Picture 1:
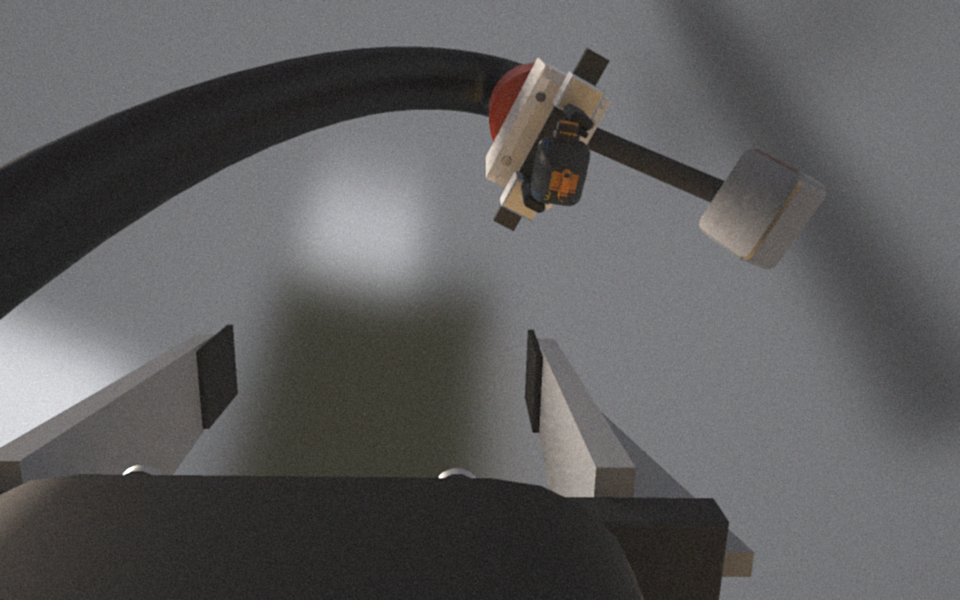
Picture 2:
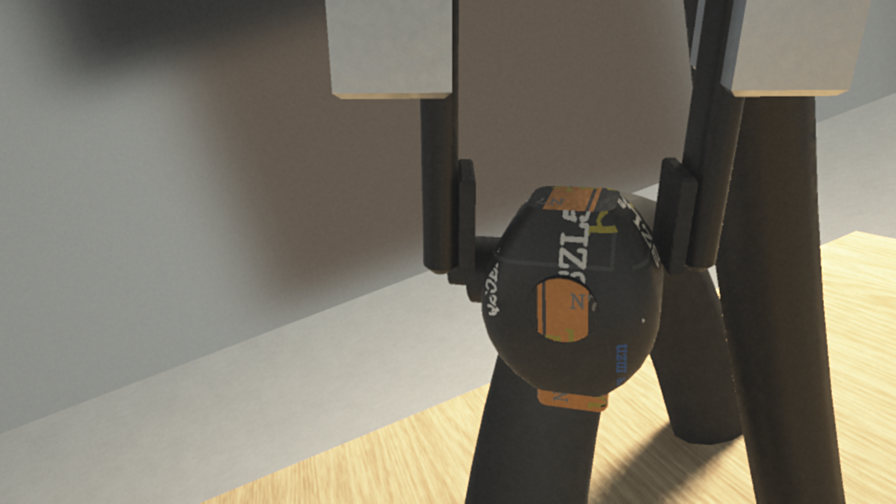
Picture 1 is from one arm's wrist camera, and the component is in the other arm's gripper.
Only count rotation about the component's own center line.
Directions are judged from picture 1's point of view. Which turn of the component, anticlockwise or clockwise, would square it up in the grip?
Clockwise

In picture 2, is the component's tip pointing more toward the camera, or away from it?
Away
